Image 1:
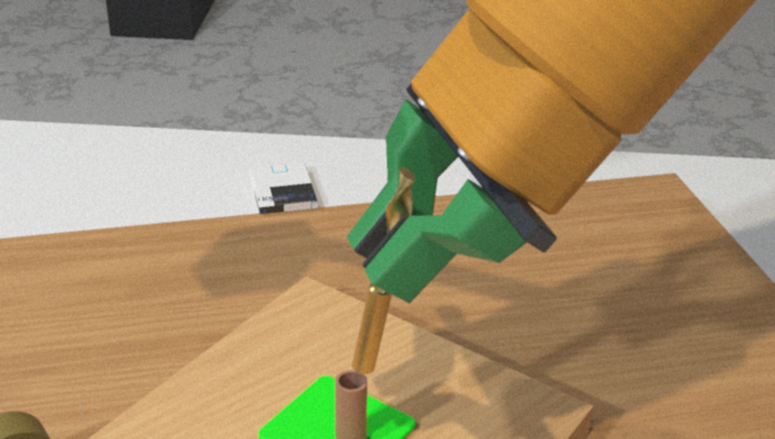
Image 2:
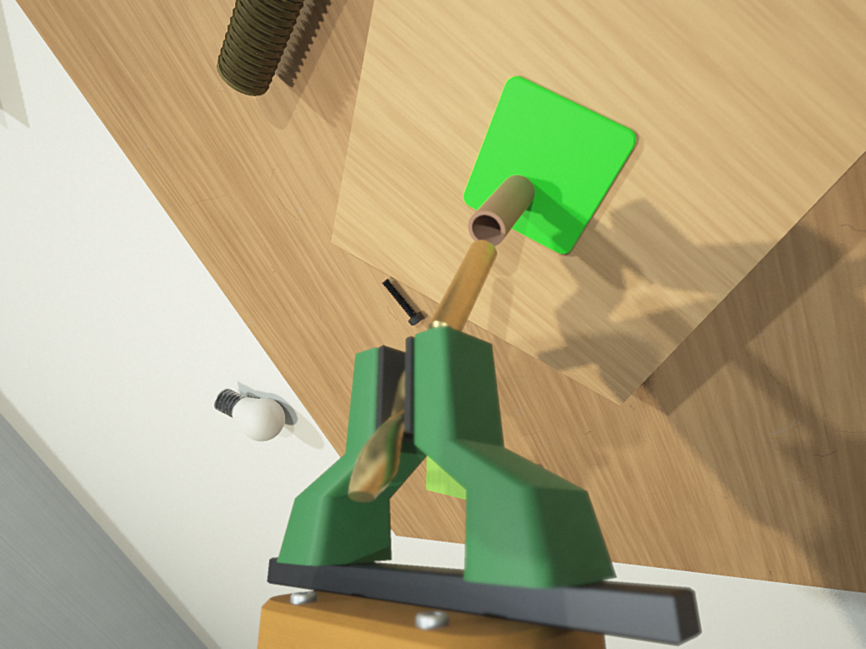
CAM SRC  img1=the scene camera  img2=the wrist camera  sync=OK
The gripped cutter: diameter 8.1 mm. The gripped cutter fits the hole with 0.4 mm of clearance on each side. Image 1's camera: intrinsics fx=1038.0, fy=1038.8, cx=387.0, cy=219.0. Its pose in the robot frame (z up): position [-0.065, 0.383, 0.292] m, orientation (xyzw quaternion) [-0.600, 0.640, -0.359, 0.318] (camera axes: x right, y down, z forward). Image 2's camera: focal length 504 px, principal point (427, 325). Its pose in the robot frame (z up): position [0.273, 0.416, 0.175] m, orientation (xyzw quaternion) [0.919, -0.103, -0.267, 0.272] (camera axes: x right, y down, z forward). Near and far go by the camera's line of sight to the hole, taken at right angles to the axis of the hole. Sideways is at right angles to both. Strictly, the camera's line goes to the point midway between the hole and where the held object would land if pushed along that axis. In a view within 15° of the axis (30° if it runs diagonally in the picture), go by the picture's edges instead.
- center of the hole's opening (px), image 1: (351, 380)
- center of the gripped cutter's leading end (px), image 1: (362, 368)
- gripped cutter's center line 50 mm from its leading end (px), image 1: (390, 248)
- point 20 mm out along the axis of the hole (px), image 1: (351, 335)
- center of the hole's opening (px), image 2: (486, 229)
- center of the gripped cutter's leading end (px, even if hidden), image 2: (484, 250)
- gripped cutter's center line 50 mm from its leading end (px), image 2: (417, 382)
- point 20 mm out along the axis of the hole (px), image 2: (459, 261)
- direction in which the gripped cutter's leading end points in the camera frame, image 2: [0.37, -0.68, 0.63]
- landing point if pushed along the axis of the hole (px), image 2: (490, 241)
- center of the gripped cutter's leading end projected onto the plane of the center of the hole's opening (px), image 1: (362, 380)
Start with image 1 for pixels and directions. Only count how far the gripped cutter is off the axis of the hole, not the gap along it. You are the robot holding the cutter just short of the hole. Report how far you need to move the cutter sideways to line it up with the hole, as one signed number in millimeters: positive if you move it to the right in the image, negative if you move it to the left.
-4 mm
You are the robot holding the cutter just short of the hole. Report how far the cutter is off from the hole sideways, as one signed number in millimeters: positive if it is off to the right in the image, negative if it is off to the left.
+4 mm
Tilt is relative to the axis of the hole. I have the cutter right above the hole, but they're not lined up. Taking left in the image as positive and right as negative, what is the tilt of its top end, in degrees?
-9.5°
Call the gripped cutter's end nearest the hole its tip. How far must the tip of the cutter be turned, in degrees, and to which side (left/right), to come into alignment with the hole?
9.5 degrees, right
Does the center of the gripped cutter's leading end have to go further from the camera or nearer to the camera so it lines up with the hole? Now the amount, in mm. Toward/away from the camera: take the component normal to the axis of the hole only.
0 mm
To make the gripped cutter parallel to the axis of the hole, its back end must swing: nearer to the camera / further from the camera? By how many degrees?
nearer, 1.1°
